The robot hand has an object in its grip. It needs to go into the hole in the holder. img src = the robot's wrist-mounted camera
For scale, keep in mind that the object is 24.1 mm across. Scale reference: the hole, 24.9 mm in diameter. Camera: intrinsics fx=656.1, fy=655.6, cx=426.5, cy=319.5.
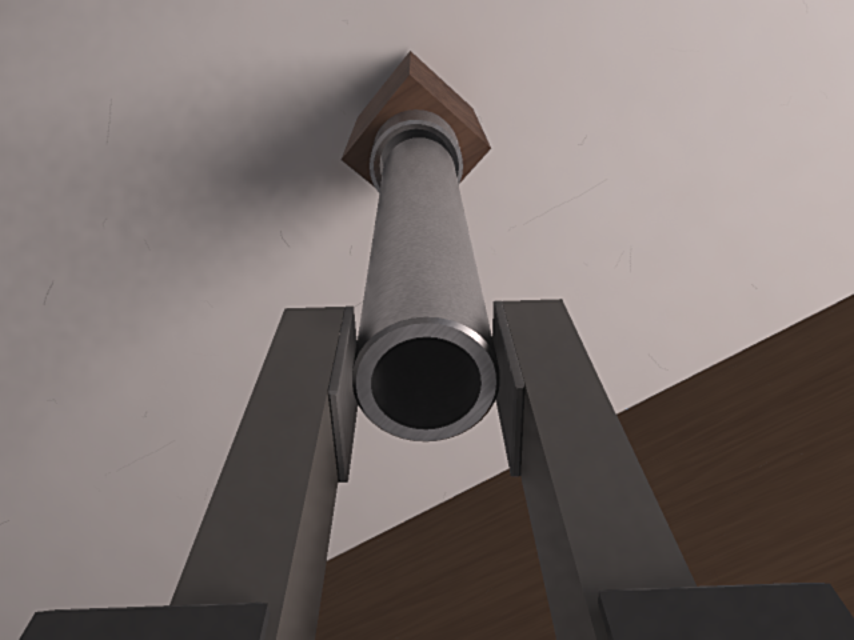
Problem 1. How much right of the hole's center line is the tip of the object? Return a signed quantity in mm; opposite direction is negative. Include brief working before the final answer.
Tip at x=419, y=174, hole at x=416, y=167
Gap along the axis ≈ 4.4 mm
Pushed straight in, it lands at x=418, y=170
Its miss has a component of 2.6 px right
Scale that way ≈ 2.95 px/mm
Offset = 2.6 / 2.95 = 0.9 mm
=> 0.9

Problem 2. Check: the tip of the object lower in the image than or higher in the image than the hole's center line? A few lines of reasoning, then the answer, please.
Tip at x=419, y=174, hole at x=416, y=167
Gap along the axis ≈ 4.4 mm
Pushed straight in, it lands at x=418, y=170
Its miss has a component of 3.3 px down in the image
Scale that way ≈ 2.93 px/mm
Offset = 3.3 / 2.93 = 1.1 mm
=> Lower
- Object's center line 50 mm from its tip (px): x=420, y=224
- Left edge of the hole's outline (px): x=379, y=167
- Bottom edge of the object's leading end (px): x=419, y=209
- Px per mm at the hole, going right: 3.0
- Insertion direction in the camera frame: [-0.02, -0.46, 0.89]
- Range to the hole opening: 22.8 cm
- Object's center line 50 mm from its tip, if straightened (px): x=420, y=224
